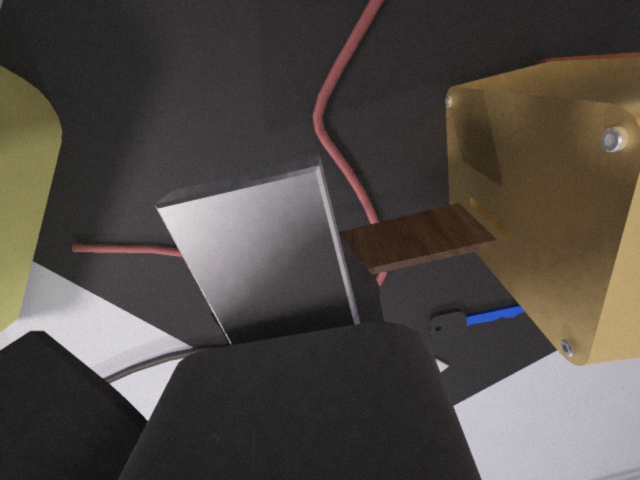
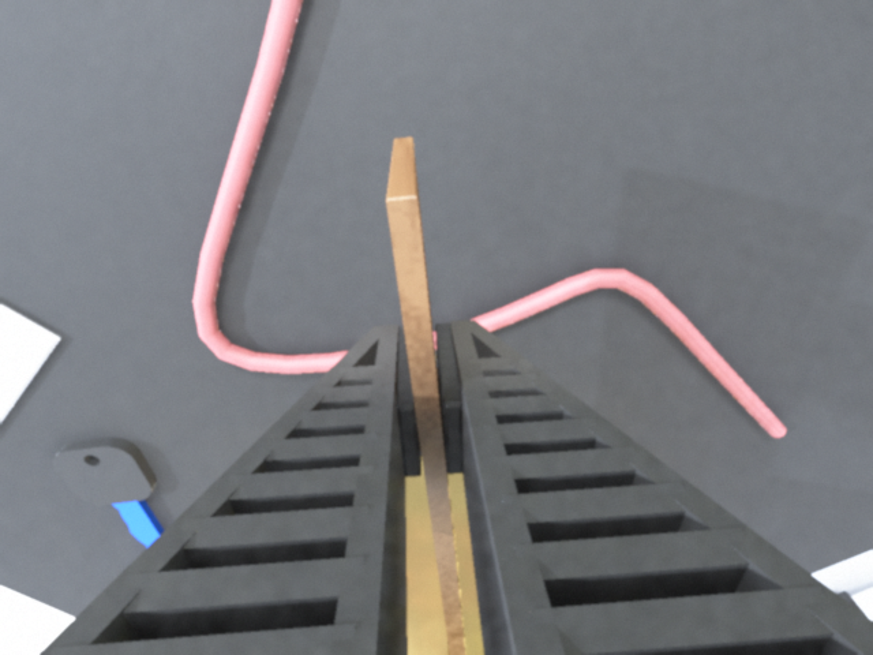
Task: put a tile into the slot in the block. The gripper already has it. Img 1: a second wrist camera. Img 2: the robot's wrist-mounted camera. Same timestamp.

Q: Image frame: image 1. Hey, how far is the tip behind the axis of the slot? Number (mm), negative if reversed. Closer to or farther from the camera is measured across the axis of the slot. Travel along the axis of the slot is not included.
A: -1
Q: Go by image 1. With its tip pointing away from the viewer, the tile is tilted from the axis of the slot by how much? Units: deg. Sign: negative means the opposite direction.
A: -1
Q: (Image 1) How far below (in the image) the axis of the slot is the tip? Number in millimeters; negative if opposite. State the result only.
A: +1
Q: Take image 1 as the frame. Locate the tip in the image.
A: (476, 221)
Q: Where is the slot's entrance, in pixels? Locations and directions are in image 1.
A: (488, 217)
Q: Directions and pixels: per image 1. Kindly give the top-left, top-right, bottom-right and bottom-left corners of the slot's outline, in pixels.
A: (470, 197), (512, 233), (512, 242), (470, 204)
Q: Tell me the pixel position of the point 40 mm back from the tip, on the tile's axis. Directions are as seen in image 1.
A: (365, 247)
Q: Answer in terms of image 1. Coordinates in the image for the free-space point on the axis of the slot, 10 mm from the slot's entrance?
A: (460, 223)
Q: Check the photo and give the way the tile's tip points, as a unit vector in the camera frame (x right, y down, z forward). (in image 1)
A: [0.96, -0.24, -0.14]
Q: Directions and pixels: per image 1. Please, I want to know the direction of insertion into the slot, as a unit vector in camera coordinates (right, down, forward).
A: [0.97, -0.20, -0.13]
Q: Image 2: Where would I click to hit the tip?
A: (452, 587)
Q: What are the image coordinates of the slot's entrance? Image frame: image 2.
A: (452, 594)
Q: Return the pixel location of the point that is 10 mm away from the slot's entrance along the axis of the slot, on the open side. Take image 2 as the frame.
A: (451, 566)
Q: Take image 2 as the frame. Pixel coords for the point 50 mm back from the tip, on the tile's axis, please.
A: (430, 399)
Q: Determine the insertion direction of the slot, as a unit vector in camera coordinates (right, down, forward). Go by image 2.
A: [0.04, 0.86, 0.51]
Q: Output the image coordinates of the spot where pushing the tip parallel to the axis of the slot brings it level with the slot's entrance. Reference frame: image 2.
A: (453, 601)
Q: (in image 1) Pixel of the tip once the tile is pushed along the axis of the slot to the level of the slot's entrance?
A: (490, 218)
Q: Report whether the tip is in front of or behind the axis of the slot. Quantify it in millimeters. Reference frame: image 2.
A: in front, 2 mm
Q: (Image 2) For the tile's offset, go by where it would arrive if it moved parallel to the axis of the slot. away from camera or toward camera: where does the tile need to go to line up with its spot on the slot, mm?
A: away from camera, 2 mm
